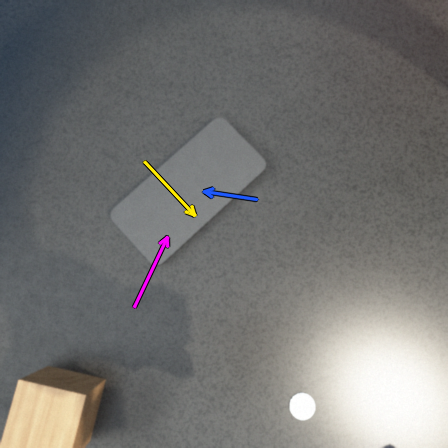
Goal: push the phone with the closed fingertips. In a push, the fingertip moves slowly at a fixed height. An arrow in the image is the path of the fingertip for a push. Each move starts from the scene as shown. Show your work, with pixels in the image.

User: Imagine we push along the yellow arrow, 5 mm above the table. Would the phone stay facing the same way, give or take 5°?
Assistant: Center of mass: [189, 190]
Path: [144, 162] to [194, 215]
Looking along the push, its line passes 14 mm right of the center of mass.
Pushing on the right turns it counterclockwise.
Answer: No

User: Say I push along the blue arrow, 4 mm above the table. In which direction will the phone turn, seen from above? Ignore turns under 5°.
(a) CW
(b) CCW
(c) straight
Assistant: Center of mass: [189, 190]
Path: [256, 199] to [204, 191]
Looking along the push, its line passes 1 mm right of the center of mass.
The fingertip meets that side 38° from head-on, so it slides along it, and the force ends up right of the center of mass.
That turns it counterclockwise.
Answer: b
